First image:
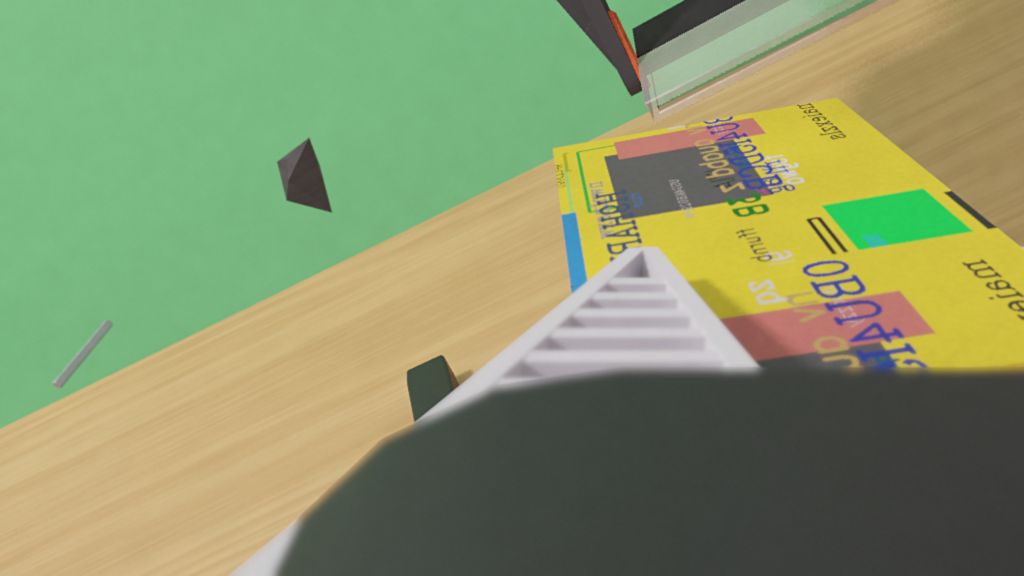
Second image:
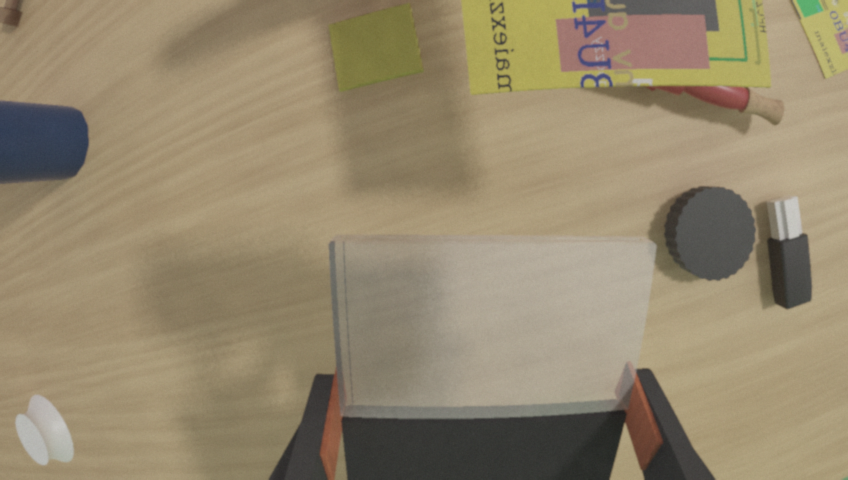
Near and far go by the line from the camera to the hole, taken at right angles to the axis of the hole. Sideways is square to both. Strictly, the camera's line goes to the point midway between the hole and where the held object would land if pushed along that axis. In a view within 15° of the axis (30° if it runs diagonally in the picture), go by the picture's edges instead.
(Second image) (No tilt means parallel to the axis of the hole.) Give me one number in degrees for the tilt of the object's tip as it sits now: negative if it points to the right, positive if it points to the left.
-5°
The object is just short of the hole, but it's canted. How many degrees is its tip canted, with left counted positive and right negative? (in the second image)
-5°
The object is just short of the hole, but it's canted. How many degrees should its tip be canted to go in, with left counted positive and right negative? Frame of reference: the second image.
+5°
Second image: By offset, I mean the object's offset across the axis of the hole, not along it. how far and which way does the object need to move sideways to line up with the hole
20.7 mm left
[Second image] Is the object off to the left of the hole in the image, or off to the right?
It's off to the right.
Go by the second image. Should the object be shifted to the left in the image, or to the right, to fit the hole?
It should be shifted to the left.
